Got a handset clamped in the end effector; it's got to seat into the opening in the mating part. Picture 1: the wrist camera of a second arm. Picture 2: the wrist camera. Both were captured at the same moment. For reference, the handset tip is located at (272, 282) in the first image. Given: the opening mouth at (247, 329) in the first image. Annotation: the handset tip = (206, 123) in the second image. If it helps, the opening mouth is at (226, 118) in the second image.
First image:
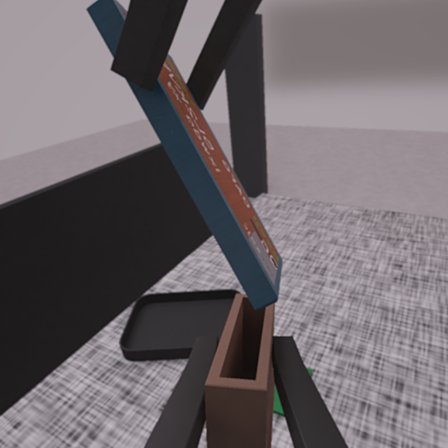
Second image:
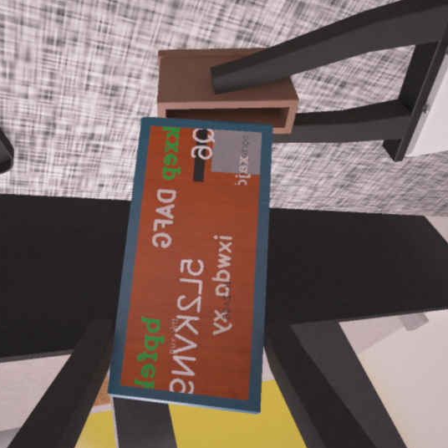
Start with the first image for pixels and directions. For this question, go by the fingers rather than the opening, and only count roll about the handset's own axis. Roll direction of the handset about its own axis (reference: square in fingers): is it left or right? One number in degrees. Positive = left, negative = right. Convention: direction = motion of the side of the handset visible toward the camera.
-3
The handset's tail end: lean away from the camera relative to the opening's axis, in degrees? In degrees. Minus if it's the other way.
9
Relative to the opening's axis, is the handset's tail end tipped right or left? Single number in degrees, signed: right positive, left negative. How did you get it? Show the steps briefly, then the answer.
Leading end at (272, 282)
50 mm back along its center line: (219, 185)
If it were straight, that would be at (276, 171)
The difference has a component of 57.6 px left
At about 2.32 px/mm, that's 57.6 / 2.32 = 24.8 mm
Its tail end leans asin(24.8 / 50) = 30° that way, so its leading end points right
Final answer: -30
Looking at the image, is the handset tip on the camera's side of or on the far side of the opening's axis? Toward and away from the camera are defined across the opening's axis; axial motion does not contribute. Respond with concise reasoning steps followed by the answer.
The first image: leading end at (272, 282), opening at (247, 329)
The second image: leading end at (206, 123), opening at (226, 118)
Let g be the gap along the axis, d the offset away from the first image's camera, and s the offset to the right in the first image
s ≈ 10.6 mm
In the first image it looks 20.8 mm out along the axis: 0.86 g + 0.51 d - 0.02 s = 20.8
In the second image it looks -9.7 mm across the axis (right is positive): -0.99 d + 0.12 s = -9.7
Solving: g = 17.9 mm, d = 11.1 mm
Final answer: far side
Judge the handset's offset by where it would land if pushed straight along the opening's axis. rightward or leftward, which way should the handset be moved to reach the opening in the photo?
leftward
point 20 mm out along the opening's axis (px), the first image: (248, 287)
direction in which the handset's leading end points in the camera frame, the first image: [0.48, 0.87, 0.07]
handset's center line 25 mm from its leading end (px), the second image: (202, 173)
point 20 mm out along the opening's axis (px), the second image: (229, 142)
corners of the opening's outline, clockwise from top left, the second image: (165, 109), (289, 107), (285, 127), (166, 129)
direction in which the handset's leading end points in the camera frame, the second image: [0.09, -0.97, 0.21]
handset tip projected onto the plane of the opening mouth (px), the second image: (204, 102)
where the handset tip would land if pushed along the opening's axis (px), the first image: (271, 318)
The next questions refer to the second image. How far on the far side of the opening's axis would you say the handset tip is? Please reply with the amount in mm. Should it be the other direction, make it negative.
-11.4
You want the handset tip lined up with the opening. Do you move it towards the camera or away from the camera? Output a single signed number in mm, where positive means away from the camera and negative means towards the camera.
11.4
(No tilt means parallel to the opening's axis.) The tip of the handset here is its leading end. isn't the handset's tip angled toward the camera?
yes
